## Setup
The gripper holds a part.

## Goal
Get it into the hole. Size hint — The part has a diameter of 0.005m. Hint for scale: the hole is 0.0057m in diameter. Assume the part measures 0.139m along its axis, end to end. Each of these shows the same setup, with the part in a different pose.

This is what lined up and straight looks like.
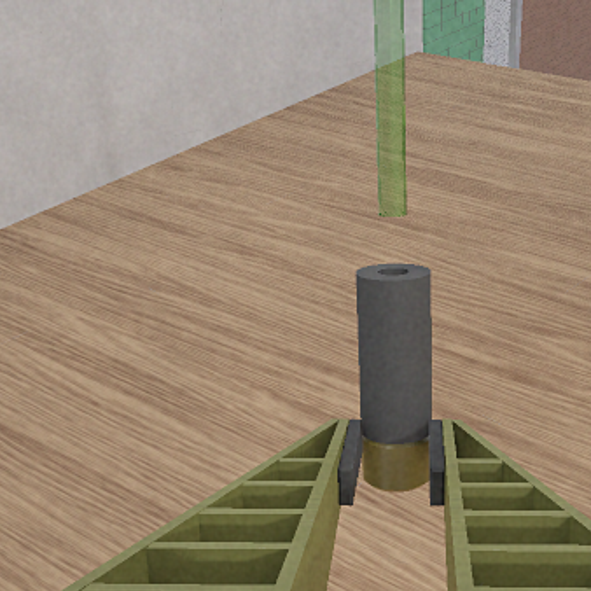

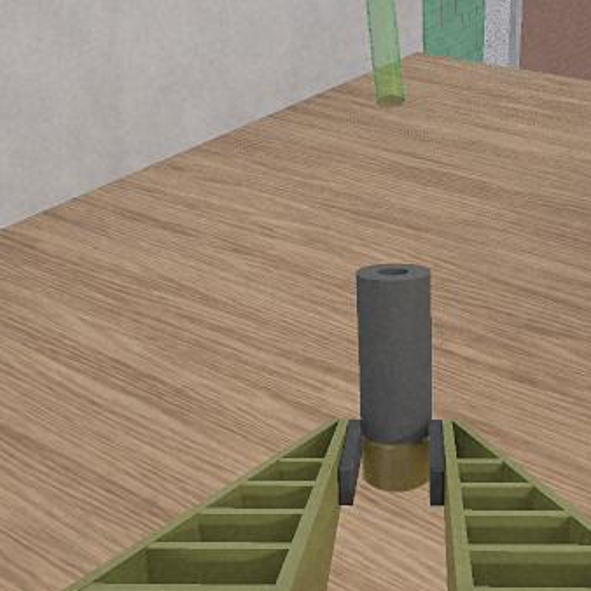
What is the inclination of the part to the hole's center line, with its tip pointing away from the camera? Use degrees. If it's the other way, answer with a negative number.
-29.4

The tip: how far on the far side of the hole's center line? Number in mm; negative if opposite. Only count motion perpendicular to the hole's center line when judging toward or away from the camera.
0

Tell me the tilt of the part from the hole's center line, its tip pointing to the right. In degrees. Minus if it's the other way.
+4.4
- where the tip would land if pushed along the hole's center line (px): (393, 271)

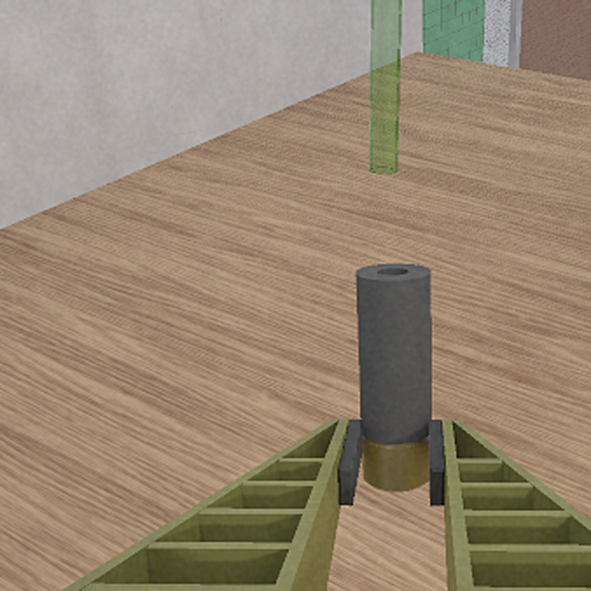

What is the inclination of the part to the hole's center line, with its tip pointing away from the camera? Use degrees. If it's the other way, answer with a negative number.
+6.4

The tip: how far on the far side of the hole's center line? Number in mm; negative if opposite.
-1

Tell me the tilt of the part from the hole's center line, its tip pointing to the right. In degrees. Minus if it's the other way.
-2.3
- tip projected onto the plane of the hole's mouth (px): (385, 272)

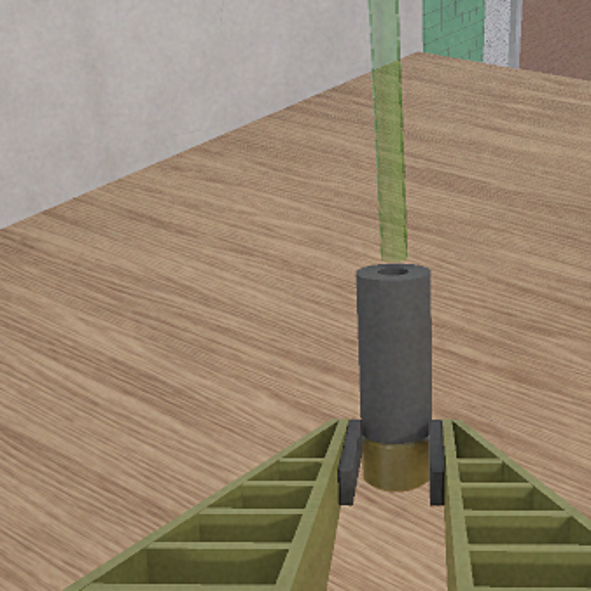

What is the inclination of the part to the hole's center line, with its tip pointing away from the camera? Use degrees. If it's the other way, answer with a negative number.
+4.0

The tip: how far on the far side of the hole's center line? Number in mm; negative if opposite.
+3

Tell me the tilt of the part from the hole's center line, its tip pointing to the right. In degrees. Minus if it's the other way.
+1.5
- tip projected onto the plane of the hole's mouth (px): (394, 267)

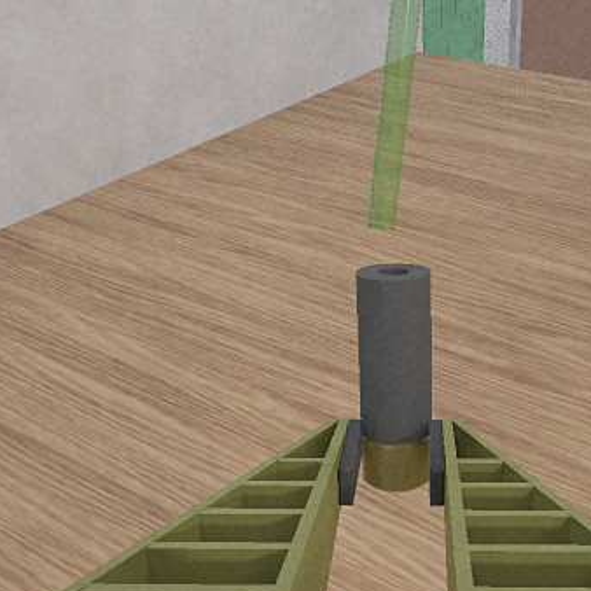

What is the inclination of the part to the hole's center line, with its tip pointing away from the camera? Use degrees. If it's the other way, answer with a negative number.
-2.8

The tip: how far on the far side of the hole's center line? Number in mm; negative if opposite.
0

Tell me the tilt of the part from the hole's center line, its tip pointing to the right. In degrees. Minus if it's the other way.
-7.9
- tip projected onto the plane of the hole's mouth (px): (381, 272)

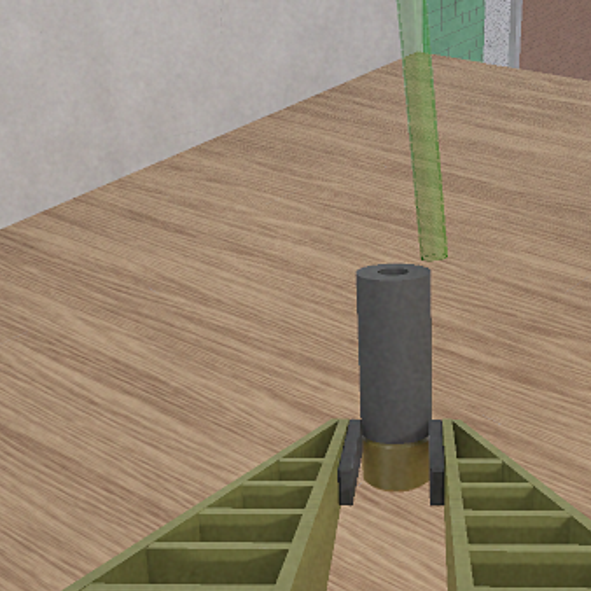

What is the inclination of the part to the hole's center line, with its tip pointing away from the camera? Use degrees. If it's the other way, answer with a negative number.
+0.9

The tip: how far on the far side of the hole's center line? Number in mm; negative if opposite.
+2

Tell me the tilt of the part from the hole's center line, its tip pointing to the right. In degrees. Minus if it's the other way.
+5.0
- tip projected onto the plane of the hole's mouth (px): (434, 269)

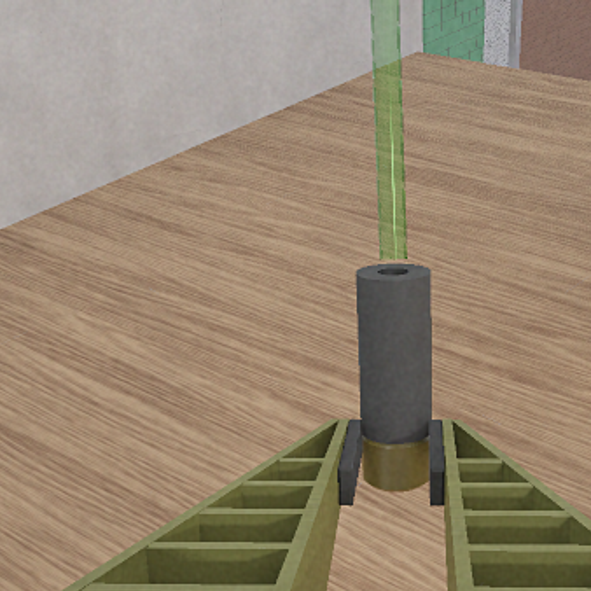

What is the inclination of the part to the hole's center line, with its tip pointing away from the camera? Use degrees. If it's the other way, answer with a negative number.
-9.9

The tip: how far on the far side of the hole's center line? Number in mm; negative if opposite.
0

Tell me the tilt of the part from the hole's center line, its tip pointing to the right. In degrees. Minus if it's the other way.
+1.0
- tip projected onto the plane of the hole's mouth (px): (393, 271)

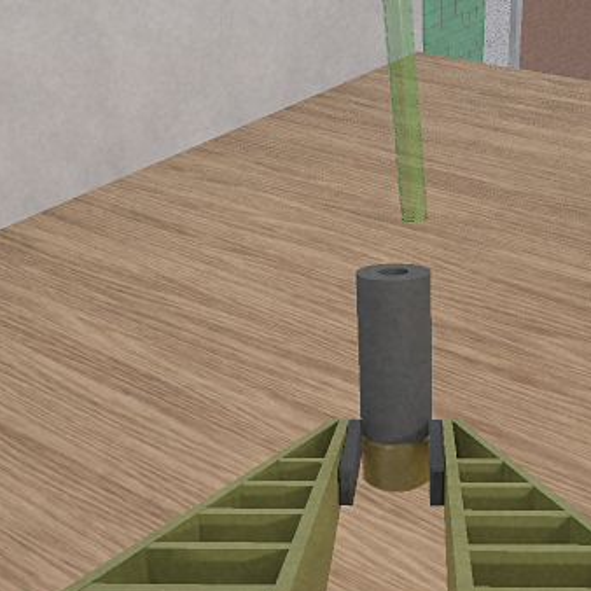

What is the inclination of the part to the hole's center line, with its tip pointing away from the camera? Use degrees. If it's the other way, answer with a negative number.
-0.2

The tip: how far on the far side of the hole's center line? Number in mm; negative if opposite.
+7

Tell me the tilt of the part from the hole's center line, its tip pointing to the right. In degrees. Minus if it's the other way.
+4.2
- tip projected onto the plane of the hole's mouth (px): (415, 262)
